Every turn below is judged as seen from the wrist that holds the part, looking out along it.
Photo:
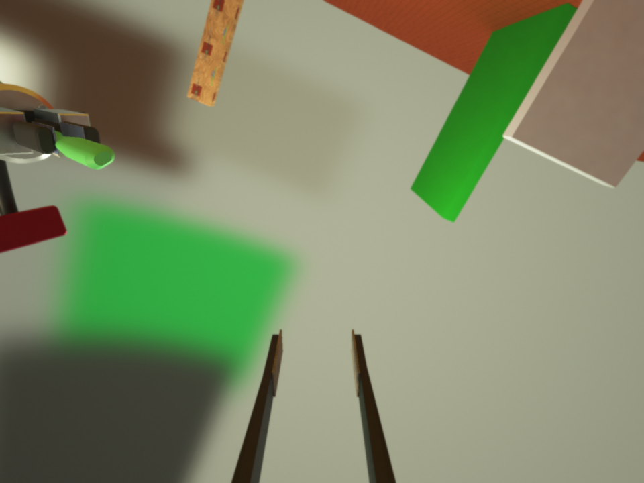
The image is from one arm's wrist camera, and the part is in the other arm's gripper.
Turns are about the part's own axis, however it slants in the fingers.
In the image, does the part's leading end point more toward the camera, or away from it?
Toward
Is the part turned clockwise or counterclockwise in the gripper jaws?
Clockwise
